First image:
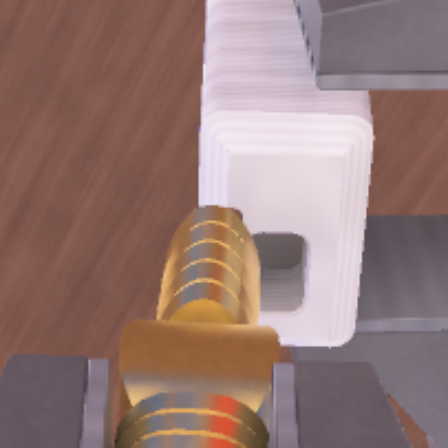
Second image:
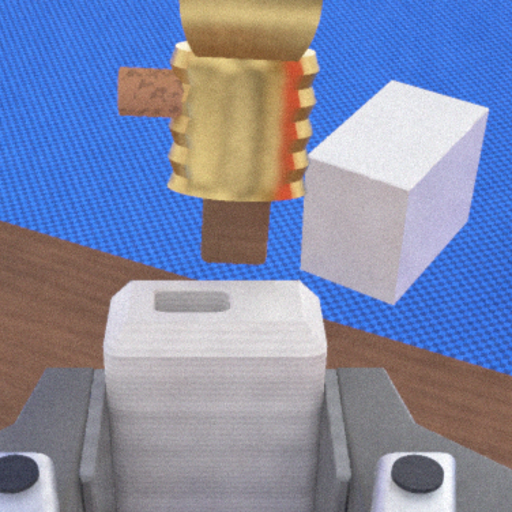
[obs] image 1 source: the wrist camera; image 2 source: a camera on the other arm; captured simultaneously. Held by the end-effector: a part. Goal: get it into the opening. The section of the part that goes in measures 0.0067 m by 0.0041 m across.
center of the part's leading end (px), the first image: [216, 243]
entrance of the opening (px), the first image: [275, 274]
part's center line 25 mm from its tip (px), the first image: [197, 417]
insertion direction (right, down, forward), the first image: [0.02, -0.67, 0.74]
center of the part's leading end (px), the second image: [233, 256]
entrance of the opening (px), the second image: [191, 299]
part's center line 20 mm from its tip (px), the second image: [245, 49]
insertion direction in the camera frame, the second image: [0.00, 0.79, 0.61]
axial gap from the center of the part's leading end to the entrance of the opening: 2.3 mm
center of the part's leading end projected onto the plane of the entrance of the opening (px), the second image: [232, 277]
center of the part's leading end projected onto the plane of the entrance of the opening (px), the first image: [216, 228]

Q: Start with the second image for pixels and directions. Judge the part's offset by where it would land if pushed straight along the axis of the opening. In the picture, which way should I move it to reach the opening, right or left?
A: left

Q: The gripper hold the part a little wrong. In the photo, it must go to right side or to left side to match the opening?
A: Left side

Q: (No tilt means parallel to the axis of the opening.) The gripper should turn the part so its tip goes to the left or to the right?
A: So the tip goes to the right.

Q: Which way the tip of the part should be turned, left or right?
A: It should be turned to the right.

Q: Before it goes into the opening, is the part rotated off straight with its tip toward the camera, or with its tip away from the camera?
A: It's rotated with its tip toward the camera.

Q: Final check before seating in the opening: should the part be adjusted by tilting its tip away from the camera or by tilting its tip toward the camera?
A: It should be adjusted by tilting its tip 2° away from the camera.

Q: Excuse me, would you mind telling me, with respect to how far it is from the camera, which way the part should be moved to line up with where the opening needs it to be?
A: Nearer the camera

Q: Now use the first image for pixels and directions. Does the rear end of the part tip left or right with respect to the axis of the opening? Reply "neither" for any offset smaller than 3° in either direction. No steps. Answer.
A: neither

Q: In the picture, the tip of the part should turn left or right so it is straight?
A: left
